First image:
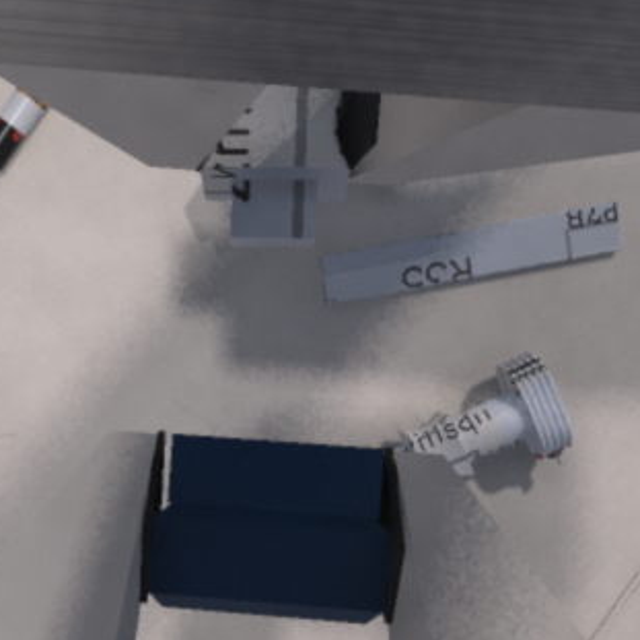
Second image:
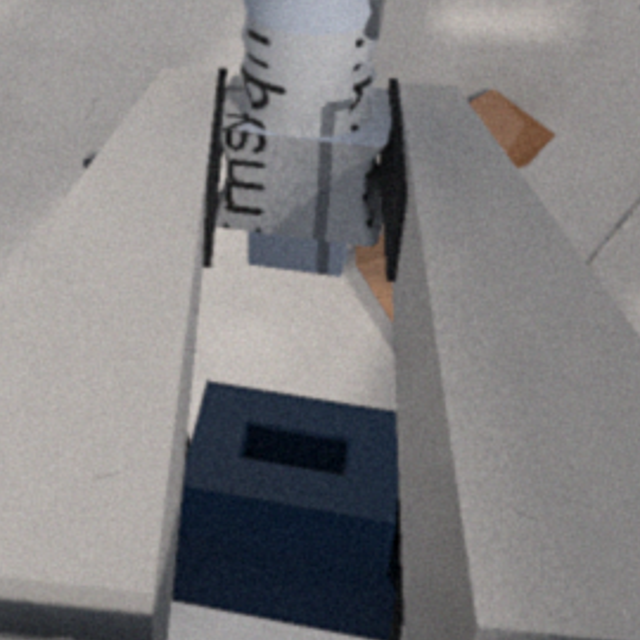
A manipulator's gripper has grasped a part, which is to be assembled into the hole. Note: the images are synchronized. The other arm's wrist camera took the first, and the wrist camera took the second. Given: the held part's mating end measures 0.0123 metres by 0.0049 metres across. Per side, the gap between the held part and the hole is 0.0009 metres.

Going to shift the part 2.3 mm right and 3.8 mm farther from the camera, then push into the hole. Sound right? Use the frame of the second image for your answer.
No. That move goes the wrong way. Swing the part's tail end 2° right and 5° closer to the camera, pivoting on its tip. Turn it 2° counterclockwise, as seen from its tail end. Move the part 2.3 mm right and 3.8 mm closer to the camera. Then guide it straight in.
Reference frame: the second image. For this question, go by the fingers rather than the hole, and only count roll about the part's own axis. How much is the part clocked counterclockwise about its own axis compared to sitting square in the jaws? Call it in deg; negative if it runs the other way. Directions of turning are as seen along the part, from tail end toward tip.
-9
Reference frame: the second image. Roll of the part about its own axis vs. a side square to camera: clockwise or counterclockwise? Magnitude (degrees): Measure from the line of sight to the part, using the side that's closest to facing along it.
7° clockwise
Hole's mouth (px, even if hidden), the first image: (274, 443)
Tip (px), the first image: (272, 242)
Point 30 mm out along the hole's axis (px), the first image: (291, 234)
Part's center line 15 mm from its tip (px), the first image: (276, 141)
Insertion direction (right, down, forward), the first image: [-0.07, 1.00, 0.03]
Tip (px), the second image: (297, 261)
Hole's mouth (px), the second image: (295, 447)
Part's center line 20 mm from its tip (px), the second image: (304, 125)
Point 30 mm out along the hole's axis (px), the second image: (313, 278)
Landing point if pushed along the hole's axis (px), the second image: (281, 426)
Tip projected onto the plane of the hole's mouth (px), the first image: (256, 442)
